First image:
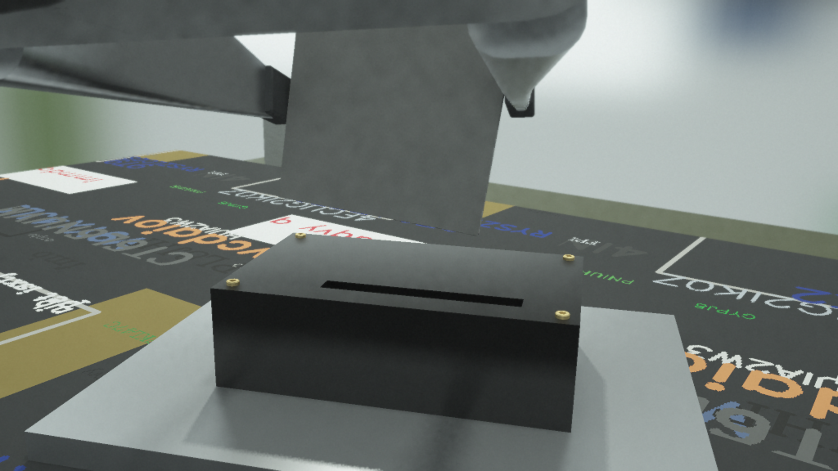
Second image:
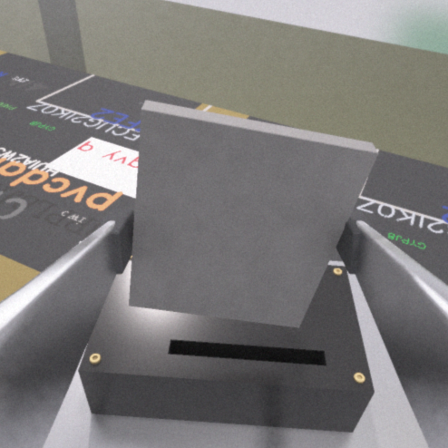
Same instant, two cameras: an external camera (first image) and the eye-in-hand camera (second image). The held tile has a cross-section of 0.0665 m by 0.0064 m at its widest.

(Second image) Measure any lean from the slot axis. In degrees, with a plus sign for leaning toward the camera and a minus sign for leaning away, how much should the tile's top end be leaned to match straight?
+2°
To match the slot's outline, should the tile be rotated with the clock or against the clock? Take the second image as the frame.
with
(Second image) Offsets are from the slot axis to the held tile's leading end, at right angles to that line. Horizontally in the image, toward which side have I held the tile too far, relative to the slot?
The left.
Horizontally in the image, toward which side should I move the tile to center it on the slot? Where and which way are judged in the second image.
The right.
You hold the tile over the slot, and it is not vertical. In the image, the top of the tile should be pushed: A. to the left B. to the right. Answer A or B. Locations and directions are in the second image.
A
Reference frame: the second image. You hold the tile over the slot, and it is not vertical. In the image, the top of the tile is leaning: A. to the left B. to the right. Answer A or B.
B
